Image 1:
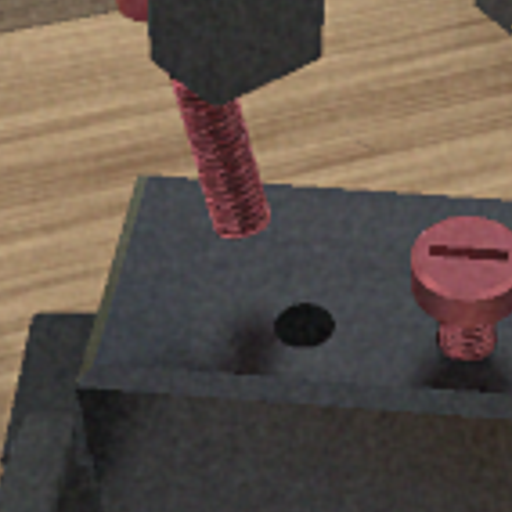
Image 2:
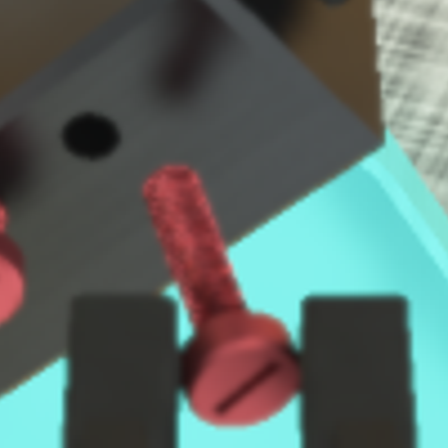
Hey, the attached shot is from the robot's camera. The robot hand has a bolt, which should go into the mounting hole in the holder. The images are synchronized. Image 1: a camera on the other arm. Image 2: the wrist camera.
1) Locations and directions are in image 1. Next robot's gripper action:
Tilt the bolt's back end 8 degrees right and 12 degrees closer to the camera, pivoting on its tip. Move the bolt 4 mm right and 5 mm closer to the camera. Then guide it straight in.

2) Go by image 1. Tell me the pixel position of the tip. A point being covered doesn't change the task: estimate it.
(242, 223)

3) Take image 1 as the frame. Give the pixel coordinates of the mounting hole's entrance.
(304, 325)

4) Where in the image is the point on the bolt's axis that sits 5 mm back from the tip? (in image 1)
(225, 162)

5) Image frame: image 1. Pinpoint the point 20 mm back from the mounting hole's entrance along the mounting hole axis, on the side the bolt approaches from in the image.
(288, 105)

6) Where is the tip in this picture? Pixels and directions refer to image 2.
(170, 186)

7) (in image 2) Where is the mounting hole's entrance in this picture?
(90, 136)

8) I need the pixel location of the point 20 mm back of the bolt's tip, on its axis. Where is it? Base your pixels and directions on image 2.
(244, 382)

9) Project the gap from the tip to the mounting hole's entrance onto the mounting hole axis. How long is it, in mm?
6 mm

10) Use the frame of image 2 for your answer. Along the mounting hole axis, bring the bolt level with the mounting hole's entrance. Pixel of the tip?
(172, 135)

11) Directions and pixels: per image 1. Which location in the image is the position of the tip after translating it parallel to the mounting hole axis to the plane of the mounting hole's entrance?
(249, 282)
